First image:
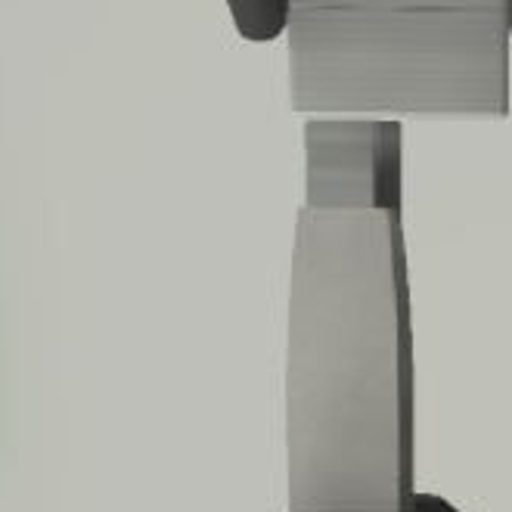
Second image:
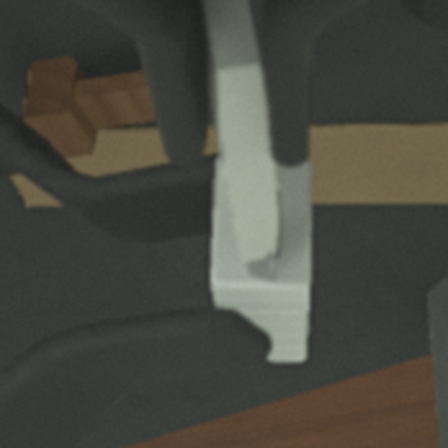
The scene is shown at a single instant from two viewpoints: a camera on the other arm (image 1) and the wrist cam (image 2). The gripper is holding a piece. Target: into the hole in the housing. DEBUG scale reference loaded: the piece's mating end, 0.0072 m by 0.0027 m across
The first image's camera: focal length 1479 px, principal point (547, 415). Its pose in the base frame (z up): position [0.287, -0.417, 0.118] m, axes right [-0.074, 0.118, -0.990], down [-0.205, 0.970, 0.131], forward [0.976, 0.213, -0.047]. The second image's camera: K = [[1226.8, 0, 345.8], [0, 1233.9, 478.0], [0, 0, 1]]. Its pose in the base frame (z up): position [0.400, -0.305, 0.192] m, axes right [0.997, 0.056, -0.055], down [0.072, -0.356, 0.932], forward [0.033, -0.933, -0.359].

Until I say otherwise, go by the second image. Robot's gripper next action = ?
Twist the piece 12 deg clockwise, as seen from its tail end. Shift the piece 0.8 mm right and 3.8 mm away from the camera. Then guide it straight in.
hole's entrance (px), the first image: (403, 117)
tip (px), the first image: (348, 119)
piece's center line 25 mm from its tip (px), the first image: (351, 468)
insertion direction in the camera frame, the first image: [0.01, -0.98, -0.20]
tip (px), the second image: (256, 253)
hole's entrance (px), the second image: (262, 220)
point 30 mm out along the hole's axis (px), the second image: (255, 60)
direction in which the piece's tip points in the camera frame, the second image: [-0.02, 0.23, 0.97]
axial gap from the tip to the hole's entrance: 0.2 mm
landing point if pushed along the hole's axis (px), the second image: (256, 254)
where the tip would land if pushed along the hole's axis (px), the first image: (348, 117)
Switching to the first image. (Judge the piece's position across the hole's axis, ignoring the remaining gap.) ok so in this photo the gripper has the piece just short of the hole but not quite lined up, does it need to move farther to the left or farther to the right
farther to the right
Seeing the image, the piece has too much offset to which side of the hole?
The left
